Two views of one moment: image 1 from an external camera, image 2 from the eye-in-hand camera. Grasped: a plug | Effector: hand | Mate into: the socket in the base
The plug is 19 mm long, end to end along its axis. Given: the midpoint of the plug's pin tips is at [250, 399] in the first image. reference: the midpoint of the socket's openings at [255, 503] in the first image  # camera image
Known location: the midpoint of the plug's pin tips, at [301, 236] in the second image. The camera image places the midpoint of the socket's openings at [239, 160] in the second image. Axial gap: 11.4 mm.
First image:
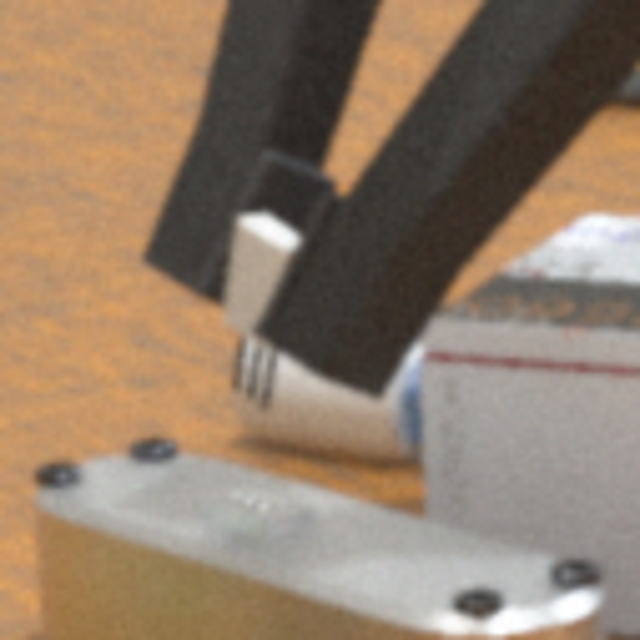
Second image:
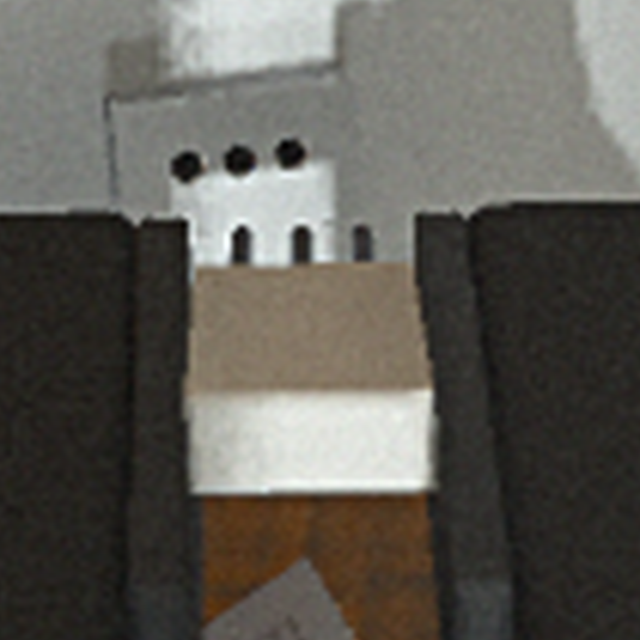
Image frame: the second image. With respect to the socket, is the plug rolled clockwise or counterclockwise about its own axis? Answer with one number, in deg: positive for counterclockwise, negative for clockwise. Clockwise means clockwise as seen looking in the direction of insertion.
-2
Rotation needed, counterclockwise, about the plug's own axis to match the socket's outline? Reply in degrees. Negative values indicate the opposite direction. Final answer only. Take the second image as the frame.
2
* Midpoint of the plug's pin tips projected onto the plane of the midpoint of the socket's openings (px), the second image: [239, 161]
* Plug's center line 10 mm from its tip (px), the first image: [263, 312]
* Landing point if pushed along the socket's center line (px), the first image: [255, 502]
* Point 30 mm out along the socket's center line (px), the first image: [240, 226]
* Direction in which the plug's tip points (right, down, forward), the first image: [-0.18, 0.86, 0.47]
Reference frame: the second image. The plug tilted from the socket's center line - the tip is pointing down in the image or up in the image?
Up
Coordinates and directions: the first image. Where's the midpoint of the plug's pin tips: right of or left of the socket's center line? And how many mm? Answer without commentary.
0.0 mm
